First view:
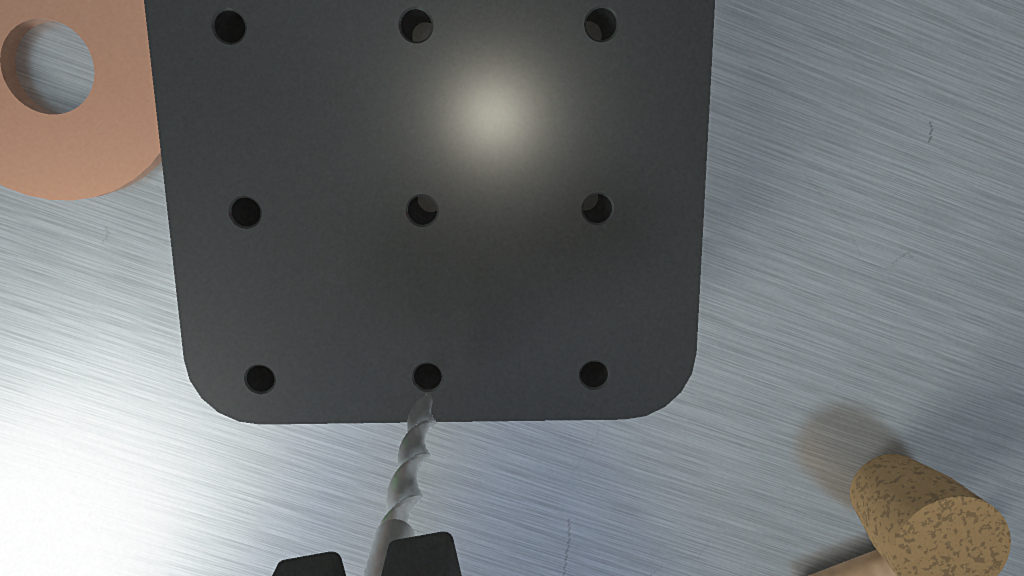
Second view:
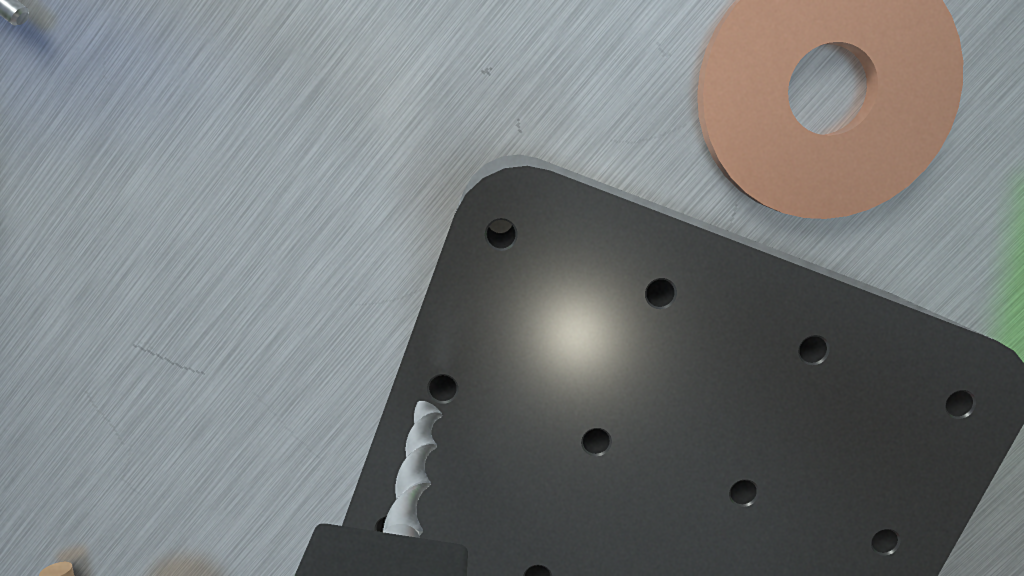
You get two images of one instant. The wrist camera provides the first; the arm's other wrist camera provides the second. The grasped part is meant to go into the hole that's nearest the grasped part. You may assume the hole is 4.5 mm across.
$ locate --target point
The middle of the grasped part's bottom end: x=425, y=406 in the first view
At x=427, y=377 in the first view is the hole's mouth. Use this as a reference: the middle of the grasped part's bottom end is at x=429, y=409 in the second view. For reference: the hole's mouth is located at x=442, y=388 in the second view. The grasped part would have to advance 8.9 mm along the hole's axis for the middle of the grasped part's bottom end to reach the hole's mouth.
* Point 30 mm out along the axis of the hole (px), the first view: x=406, y=461
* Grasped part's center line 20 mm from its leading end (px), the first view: x=411, y=467
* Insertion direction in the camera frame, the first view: [-0.02, -0.22, 0.97]
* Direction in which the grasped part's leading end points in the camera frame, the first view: [-0.02, -0.22, 0.97]
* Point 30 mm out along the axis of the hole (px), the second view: x=426, y=476
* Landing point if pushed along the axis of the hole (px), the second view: x=433, y=388
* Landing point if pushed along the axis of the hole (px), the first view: x=430, y=385

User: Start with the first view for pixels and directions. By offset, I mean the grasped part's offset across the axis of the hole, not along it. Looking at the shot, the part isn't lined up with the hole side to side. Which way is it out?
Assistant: Right

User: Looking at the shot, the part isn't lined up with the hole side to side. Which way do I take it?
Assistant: Left

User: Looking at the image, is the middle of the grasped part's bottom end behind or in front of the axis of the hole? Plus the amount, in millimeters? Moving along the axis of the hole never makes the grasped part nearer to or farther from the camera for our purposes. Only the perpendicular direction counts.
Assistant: 1 mm behind

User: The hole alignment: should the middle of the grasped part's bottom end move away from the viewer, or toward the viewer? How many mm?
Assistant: 1 mm toward
